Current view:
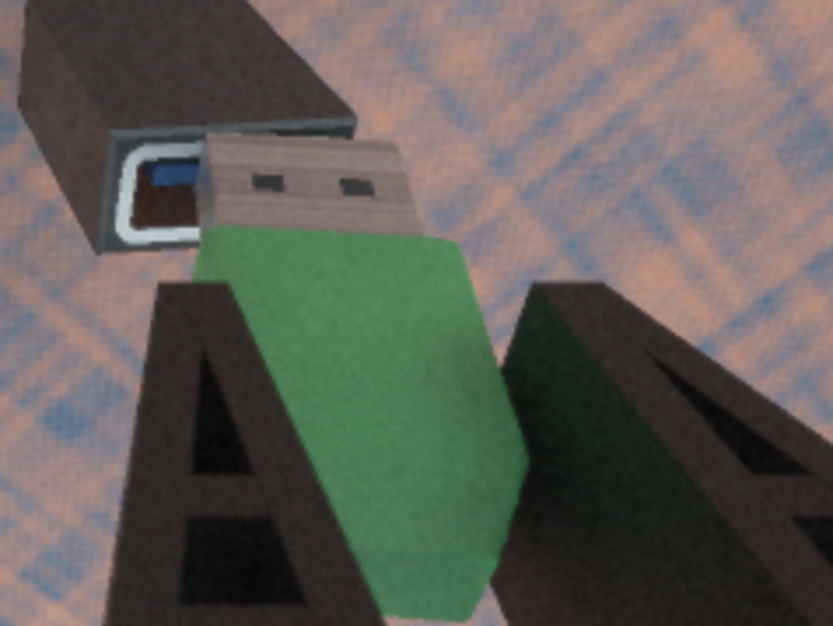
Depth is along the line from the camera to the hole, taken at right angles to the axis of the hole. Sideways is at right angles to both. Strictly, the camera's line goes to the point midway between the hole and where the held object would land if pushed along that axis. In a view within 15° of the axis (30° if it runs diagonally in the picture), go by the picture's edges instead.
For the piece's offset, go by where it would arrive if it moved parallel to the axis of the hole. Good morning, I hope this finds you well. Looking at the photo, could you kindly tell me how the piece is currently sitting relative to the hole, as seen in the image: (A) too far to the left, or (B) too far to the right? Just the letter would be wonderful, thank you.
B
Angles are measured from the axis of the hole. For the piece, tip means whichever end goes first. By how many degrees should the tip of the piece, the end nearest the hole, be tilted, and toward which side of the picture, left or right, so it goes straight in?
14.4° to the left
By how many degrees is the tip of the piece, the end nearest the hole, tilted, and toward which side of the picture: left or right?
14.4° to the right
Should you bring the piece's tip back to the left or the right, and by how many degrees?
The left, 14.4°
